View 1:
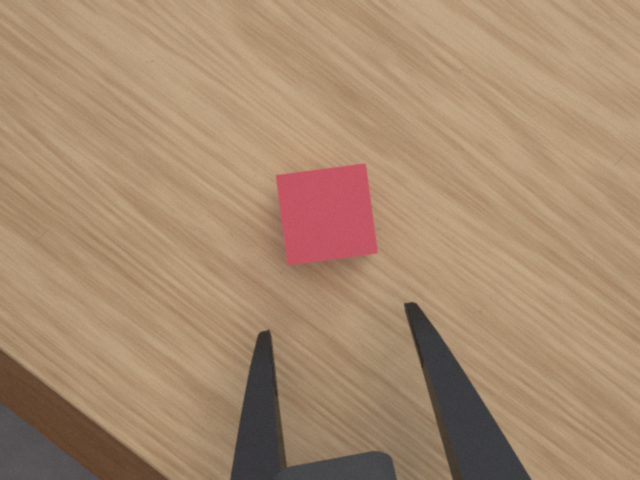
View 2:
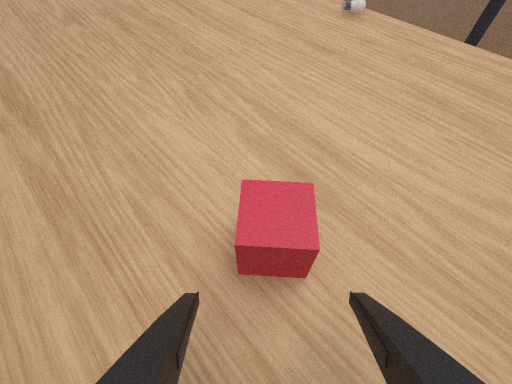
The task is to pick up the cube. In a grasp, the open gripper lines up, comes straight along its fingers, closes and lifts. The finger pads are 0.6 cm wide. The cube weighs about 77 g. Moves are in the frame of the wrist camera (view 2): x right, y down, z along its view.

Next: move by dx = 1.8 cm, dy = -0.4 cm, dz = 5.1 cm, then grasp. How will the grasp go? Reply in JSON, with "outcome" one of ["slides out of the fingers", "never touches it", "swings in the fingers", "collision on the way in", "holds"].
{"outcome": "collision on the way in"}

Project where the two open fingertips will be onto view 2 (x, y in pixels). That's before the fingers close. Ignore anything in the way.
(247, 257) and (349, 256)
